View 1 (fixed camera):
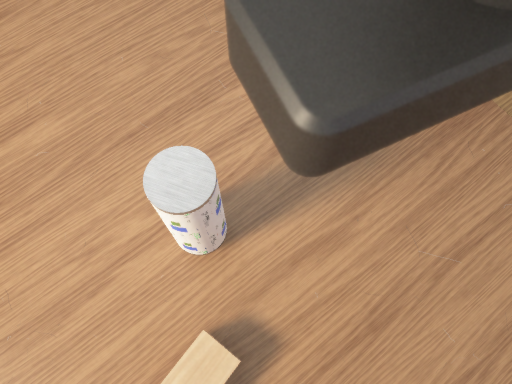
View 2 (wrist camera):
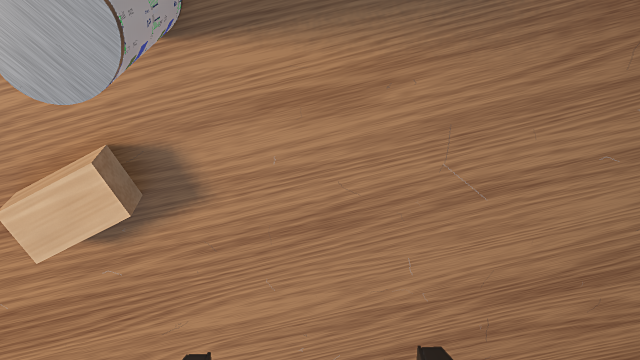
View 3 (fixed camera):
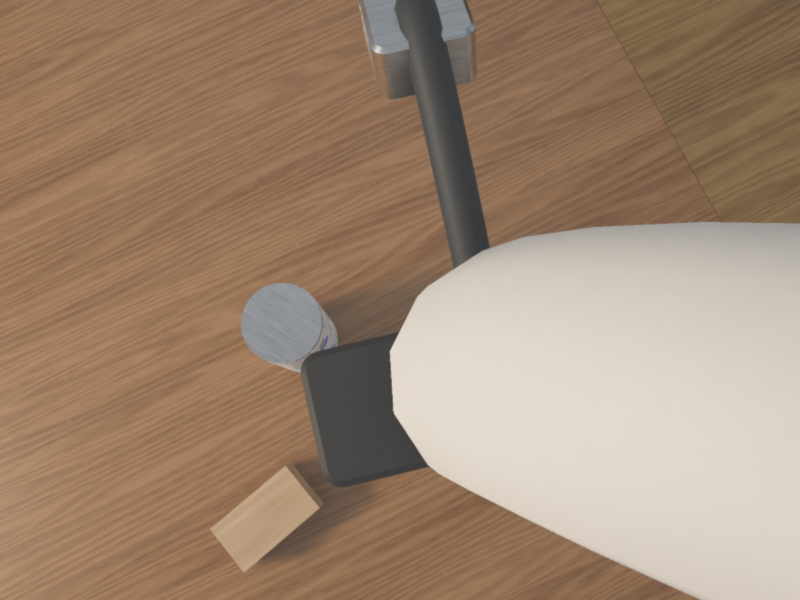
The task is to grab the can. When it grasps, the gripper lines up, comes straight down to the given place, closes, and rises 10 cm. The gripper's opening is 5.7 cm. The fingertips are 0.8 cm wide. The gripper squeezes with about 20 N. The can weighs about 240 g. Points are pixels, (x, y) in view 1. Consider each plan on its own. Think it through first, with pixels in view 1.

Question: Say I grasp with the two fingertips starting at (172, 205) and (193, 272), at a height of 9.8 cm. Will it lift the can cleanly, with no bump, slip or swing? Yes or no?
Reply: Way in: a finger hits the can at (158, 190).
Answer: No

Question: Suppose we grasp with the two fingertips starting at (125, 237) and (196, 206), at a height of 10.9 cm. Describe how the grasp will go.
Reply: Way in: a finger hits the can at (190, 190).
Answer: A finger hits the can on the way in.
